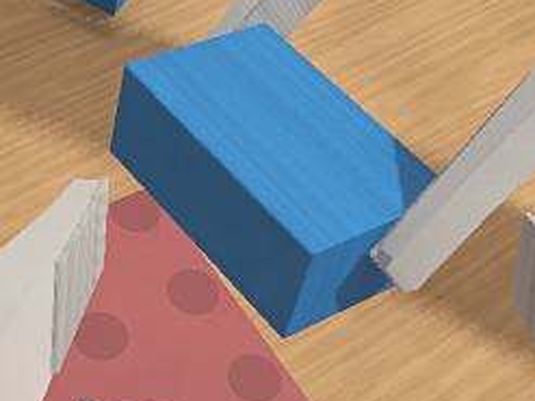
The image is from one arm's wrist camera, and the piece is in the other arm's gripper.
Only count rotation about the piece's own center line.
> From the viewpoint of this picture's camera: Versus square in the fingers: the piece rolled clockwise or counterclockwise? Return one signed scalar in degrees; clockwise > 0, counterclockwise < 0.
9
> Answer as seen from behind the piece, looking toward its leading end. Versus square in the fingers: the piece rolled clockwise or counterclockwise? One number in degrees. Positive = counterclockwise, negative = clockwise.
9
